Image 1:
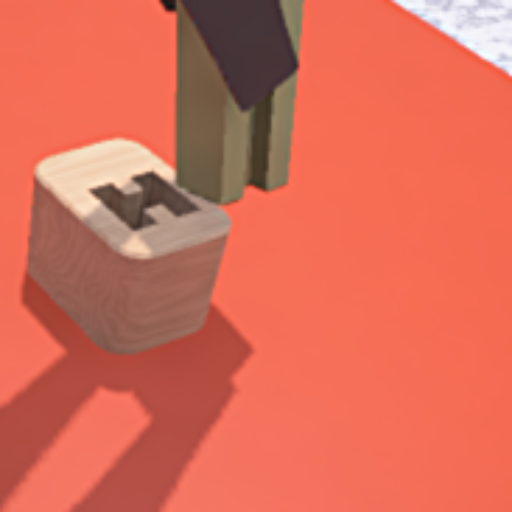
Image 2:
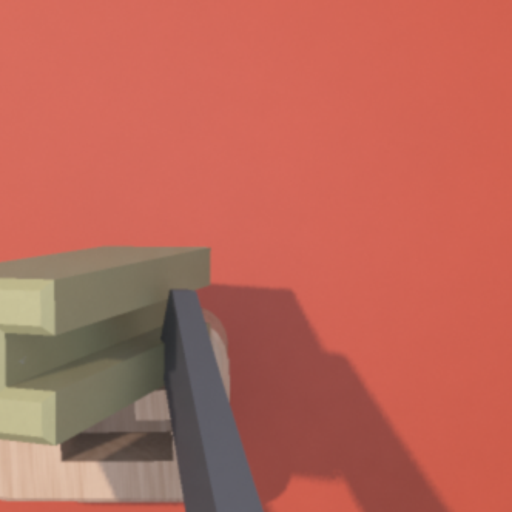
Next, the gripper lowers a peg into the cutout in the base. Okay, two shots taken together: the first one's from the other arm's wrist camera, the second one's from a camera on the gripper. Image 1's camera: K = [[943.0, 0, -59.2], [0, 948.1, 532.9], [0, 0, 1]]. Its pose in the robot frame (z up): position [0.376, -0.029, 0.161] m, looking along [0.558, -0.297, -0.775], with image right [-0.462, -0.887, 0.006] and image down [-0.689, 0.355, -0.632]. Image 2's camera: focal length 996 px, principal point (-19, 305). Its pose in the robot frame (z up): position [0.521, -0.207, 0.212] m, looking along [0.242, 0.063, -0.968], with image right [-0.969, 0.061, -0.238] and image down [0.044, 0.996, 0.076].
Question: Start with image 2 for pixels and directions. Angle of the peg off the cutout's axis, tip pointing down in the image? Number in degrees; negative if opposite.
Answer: -2
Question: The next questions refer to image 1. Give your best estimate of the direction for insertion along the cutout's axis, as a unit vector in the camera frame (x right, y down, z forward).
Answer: [-0.01, 0.63, 0.77]
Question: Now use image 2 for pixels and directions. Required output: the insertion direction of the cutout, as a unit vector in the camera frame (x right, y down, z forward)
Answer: [0.24, -0.08, 0.97]
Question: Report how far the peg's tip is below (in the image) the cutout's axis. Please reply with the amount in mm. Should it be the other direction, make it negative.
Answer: -19.7
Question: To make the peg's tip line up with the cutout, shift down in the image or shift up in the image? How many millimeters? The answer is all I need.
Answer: 19.7 mm down
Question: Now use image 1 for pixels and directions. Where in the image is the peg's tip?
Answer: (229, 188)
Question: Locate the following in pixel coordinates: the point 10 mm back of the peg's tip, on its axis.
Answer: (231, 147)
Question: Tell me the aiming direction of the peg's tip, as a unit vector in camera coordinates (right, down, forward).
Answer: [0.14, 0.78, 0.61]
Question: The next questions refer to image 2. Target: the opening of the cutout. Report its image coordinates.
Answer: (113, 406)
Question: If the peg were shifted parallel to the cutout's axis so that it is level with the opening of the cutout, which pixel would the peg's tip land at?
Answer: (159, 300)
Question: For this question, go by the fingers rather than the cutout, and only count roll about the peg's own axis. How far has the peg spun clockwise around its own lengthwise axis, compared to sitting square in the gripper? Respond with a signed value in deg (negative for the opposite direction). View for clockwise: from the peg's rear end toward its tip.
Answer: -1
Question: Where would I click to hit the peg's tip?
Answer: (158, 301)
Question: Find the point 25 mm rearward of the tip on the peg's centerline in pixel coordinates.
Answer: (105, 318)
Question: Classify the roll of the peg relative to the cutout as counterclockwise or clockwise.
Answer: clockwise
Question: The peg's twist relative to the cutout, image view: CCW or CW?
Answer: CW
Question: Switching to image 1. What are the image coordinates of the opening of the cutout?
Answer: (143, 199)
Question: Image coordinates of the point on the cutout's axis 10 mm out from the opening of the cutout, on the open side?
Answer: (150, 162)
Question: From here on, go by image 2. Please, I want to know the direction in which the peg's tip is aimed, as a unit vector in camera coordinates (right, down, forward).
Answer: [0.48, -0.11, 0.87]
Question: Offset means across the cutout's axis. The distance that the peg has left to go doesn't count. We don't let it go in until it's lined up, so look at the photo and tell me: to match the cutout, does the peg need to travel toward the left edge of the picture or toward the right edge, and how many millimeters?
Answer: Toward the left edge, 8.0 mm
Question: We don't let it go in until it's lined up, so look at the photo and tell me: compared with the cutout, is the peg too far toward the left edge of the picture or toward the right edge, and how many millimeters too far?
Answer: Toward the right edge, 8.0 mm
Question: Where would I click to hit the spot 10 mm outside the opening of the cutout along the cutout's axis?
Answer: (107, 416)
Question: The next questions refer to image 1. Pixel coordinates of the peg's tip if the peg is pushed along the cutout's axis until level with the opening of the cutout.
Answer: (227, 198)
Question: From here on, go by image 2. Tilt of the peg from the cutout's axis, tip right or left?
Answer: right
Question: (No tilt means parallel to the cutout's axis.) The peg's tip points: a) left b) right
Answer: b
